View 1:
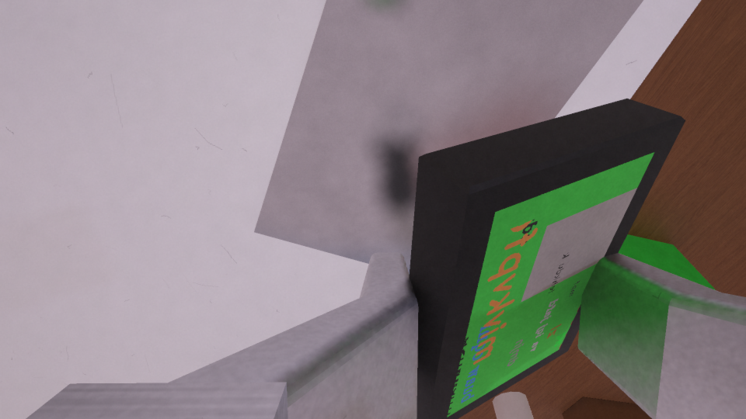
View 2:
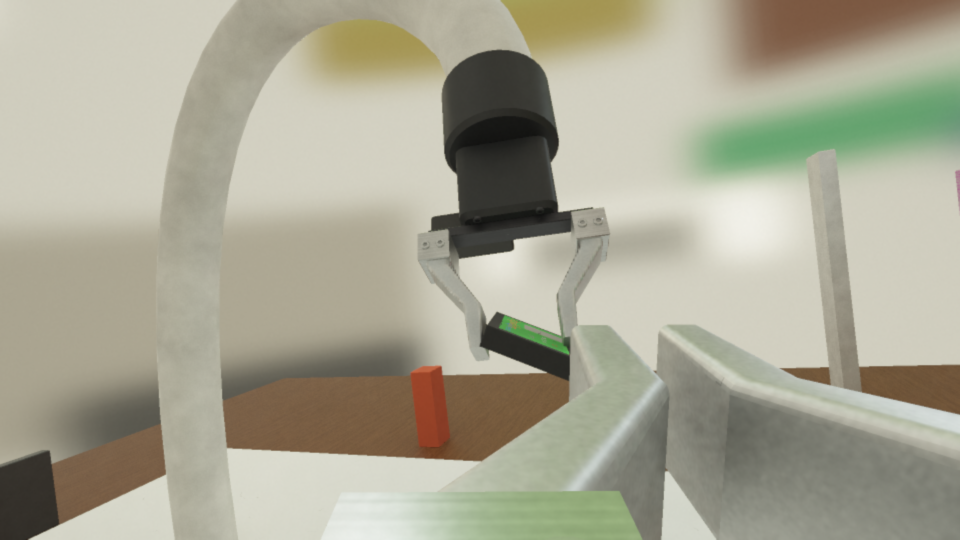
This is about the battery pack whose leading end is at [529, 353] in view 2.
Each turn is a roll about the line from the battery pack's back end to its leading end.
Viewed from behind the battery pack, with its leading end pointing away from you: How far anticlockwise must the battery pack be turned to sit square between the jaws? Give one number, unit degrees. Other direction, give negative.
-28

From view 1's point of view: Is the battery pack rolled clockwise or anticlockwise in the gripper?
Anticlockwise

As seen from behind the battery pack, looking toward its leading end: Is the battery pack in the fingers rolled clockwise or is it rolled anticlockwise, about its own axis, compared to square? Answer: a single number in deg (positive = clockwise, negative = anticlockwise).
-28
